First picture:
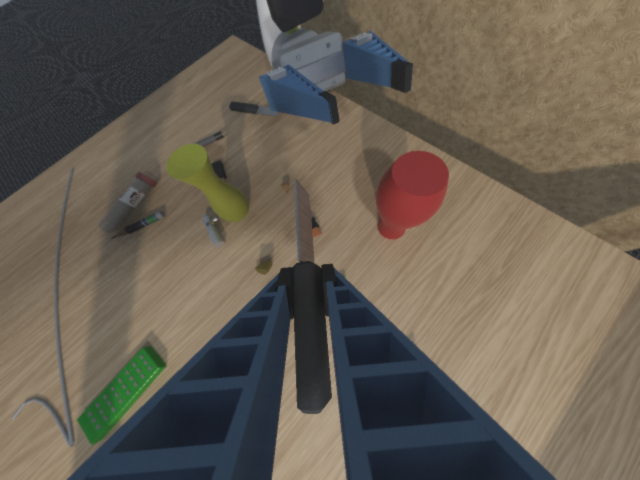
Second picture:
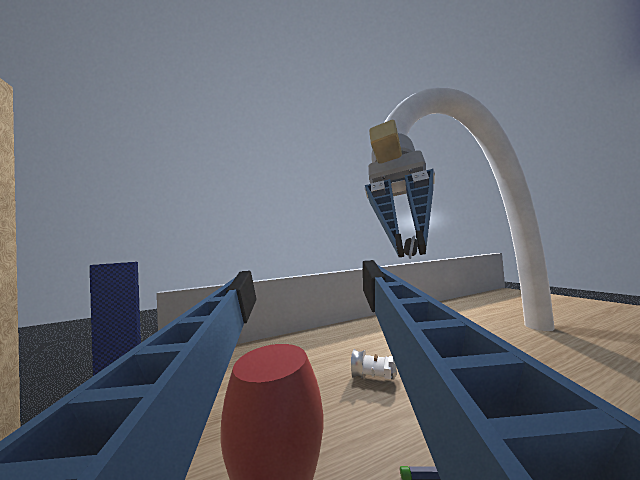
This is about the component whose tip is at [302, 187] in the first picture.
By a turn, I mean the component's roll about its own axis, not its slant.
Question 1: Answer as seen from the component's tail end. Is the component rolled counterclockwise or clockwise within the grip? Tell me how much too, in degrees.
19° counterclockwise
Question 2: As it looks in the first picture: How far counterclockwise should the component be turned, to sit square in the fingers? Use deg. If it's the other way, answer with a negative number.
-19
